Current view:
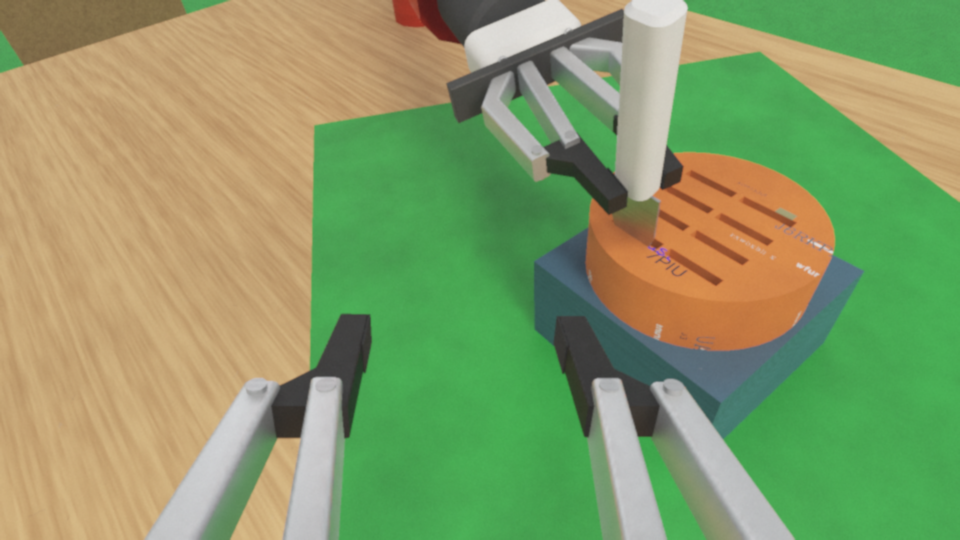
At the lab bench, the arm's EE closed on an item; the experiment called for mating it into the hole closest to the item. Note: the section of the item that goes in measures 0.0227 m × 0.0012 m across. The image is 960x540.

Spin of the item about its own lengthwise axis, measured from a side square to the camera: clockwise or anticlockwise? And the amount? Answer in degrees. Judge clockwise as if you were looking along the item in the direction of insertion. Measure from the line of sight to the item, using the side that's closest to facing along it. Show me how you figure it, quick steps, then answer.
Across its lower end, its midline runs from [615, 224] to [648, 246]
Square to the camera, that would run from [610, 233] to [653, 237]
So it's rolled about 35° clockwise
So: 35° clockwise
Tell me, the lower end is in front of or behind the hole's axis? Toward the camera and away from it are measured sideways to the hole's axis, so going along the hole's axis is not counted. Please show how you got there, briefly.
Lower end at [631, 235], hole at [636, 232]
Gap along the axis ≈ 2.2 mm
Pushed straight in, it lands at [631, 239]
Its miss has a component of 7.6 px toward the viewer
Scale that way ≈ 1.46 px/mm
Offset = 7.6 / 1.46 = 5.2 mm
So: In front
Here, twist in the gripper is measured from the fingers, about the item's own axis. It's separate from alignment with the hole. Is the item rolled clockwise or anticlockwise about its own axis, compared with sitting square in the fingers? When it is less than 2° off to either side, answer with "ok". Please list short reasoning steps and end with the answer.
Across its lower end, its midline runs from [615, 224] to [648, 246]
Square in the fingers, that would run from [620, 221] to [643, 250]
So it's rolled about 19° anticlockwise
So: Anticlockwise
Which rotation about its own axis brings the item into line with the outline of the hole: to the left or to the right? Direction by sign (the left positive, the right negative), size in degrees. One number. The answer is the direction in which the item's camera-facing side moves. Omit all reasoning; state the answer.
3
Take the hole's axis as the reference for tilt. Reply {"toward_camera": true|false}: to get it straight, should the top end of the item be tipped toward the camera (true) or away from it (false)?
{"toward_camera": false}
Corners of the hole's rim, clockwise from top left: [610, 220], [618, 216], [664, 244], [656, 249]
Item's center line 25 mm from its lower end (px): [635, 199]
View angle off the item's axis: 36°
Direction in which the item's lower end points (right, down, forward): [0.16, 0.54, 0.83]
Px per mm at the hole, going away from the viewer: 1.4
